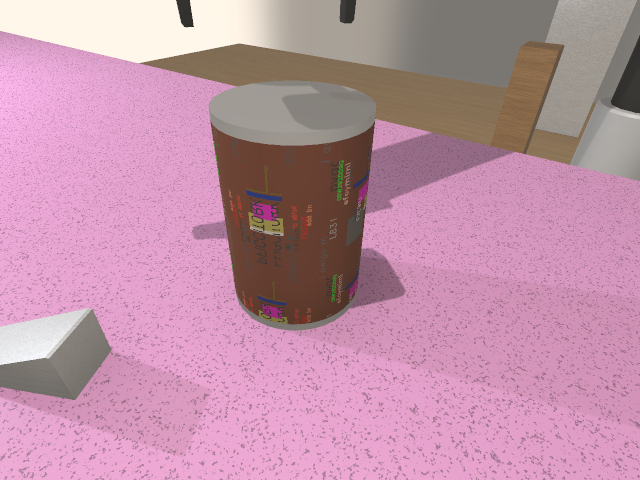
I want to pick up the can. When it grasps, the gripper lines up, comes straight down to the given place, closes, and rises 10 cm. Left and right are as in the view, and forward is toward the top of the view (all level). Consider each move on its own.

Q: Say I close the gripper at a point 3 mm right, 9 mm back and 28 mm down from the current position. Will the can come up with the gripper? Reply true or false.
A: false

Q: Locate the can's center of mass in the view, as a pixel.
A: (295, 207)

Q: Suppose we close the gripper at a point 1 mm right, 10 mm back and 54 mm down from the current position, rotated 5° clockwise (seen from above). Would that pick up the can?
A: No.

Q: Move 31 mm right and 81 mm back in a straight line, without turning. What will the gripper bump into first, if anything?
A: Nothing
